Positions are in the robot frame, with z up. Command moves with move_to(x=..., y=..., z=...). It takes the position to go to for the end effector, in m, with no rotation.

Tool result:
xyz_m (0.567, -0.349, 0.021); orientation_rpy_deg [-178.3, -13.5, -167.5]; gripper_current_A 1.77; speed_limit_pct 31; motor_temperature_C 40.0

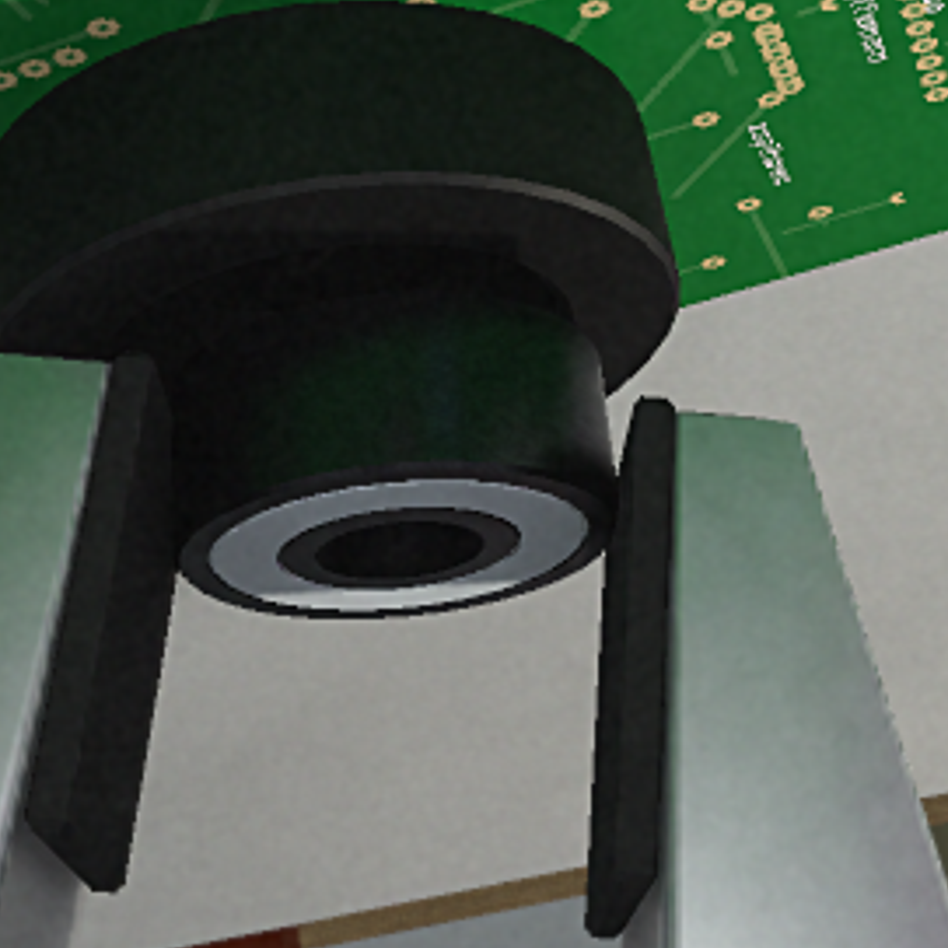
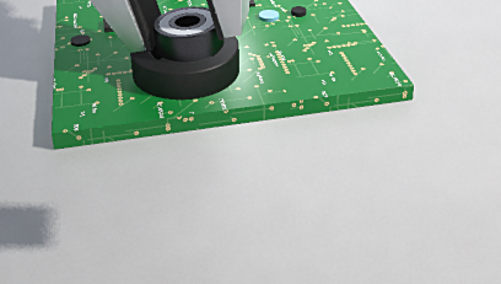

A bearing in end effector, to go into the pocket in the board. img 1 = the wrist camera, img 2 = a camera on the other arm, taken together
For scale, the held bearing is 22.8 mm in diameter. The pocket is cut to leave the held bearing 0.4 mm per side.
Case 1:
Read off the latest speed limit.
31%
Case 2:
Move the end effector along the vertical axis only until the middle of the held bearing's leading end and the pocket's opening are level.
move_to(x=0.567, y=-0.349, z=0.020)
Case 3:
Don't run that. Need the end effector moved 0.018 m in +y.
move_to(x=0.567, y=-0.331, z=0.021)
